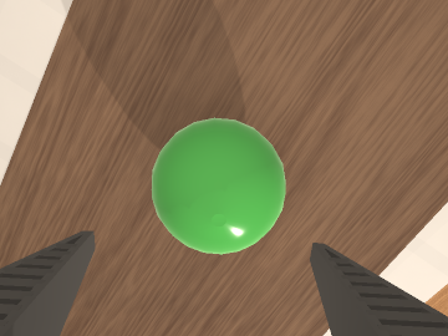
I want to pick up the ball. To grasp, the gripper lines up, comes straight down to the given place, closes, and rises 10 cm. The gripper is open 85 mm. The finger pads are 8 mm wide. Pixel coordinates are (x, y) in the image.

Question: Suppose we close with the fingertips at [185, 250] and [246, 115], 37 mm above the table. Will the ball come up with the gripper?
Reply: Yes.
